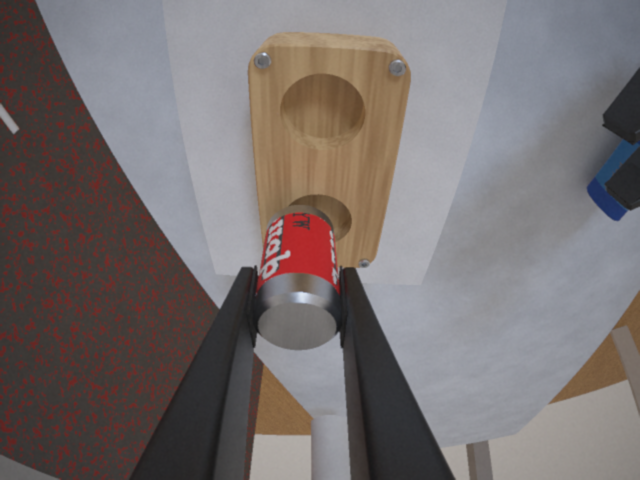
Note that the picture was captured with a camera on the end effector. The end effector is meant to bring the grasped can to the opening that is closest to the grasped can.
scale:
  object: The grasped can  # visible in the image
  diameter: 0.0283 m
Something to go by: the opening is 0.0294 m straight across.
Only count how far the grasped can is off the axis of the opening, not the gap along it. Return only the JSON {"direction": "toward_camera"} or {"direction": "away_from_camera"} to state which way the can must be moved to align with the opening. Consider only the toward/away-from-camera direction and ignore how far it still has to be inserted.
{"direction": "toward_camera"}
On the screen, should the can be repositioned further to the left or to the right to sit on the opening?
It should be repositioned further to the right.
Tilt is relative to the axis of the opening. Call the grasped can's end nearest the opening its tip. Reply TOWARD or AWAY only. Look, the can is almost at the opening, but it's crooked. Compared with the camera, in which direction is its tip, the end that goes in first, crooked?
AWAY
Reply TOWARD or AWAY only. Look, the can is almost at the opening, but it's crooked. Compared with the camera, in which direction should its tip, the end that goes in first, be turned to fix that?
TOWARD
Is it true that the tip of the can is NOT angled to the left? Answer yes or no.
no
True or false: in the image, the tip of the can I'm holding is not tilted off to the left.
False
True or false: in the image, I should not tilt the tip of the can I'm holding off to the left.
True
